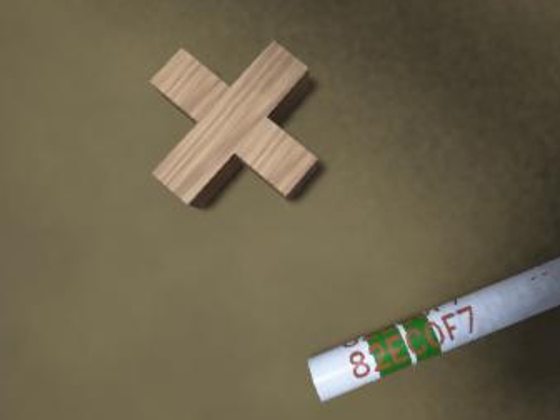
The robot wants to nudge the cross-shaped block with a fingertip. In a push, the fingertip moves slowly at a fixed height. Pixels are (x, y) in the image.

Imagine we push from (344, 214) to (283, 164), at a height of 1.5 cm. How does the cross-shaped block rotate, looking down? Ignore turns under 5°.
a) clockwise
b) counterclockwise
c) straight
c
